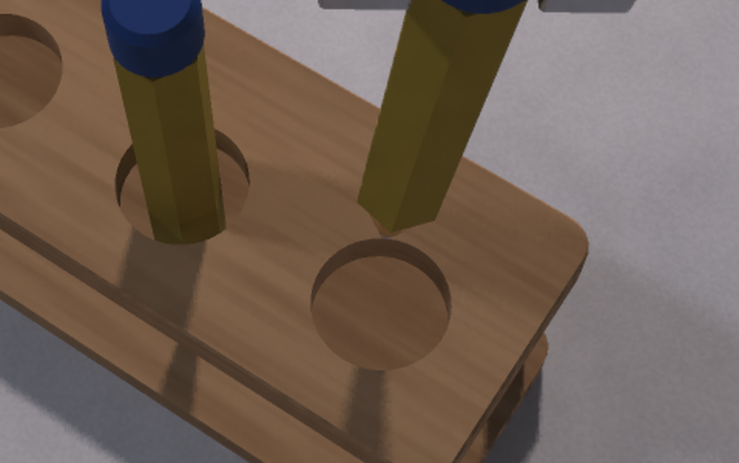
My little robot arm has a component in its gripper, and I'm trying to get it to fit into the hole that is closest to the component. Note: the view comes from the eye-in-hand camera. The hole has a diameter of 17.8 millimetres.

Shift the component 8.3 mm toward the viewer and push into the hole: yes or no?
No. Tilt the component's tail end 4 degrees to the left and 5 degrees away from the viewer, pivoting on its leading end. Then make that move, and slide it straight in.
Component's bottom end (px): (385, 235)
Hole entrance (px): (380, 303)
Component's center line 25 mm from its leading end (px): (407, 170)
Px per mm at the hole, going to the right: 8.0
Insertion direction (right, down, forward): [0.06, 0.39, 0.92]
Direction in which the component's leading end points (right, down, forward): [0.00, 0.30, 0.95]
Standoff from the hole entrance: 2.4 mm
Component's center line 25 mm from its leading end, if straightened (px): (394, 150)
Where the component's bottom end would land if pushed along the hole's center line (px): (384, 242)
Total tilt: 7 degrees
